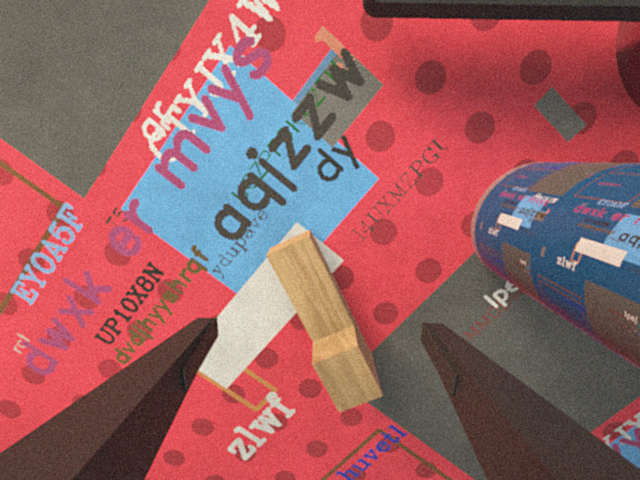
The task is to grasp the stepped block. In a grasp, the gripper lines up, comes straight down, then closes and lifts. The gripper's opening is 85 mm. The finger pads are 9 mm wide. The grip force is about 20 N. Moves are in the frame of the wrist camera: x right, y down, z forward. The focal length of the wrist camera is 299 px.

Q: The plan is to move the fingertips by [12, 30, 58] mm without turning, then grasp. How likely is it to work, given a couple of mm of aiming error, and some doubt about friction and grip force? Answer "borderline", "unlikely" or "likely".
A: likely

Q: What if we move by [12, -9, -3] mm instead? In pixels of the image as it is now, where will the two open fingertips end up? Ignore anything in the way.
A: [244, 306] and [451, 310]

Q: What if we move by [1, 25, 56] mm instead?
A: [252, 341] and [391, 344]

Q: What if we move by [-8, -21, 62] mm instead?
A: [239, 263] and [375, 266]

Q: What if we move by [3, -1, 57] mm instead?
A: [254, 298] and [394, 301]
